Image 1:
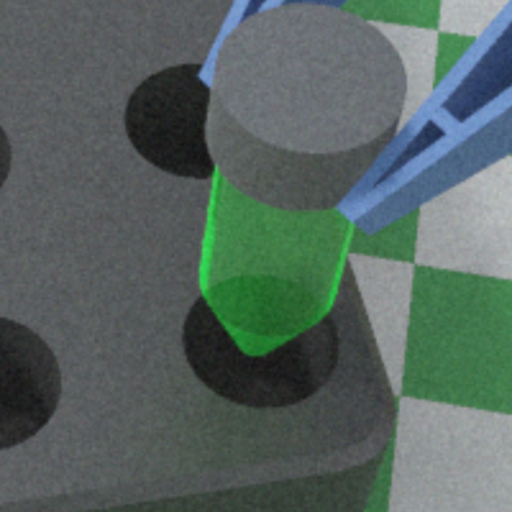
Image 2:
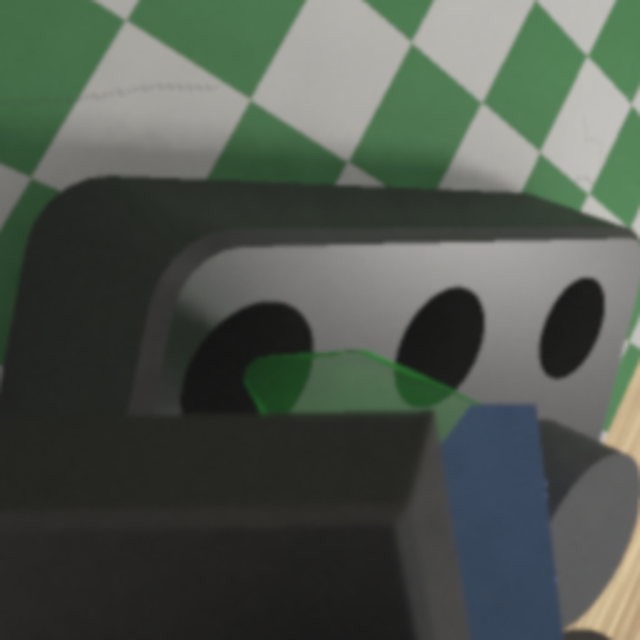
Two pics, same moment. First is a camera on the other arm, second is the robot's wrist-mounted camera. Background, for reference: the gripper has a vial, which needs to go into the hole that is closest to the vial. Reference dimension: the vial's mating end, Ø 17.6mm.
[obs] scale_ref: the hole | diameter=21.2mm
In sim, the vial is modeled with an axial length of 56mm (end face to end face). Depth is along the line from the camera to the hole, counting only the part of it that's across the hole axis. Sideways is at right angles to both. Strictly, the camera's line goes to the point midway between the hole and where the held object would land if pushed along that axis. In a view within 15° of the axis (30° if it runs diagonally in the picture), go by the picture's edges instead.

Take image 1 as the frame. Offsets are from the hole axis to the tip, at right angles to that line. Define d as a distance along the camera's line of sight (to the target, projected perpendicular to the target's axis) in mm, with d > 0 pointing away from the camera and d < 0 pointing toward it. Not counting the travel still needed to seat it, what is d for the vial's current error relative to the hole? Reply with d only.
-0.7
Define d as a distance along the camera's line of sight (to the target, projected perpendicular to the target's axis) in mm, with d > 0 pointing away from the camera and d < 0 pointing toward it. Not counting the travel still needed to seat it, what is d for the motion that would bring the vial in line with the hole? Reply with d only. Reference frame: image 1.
0.7
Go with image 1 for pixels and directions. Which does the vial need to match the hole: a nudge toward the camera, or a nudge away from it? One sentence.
It needs a nudge away from the camera.
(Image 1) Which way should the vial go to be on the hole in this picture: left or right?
right
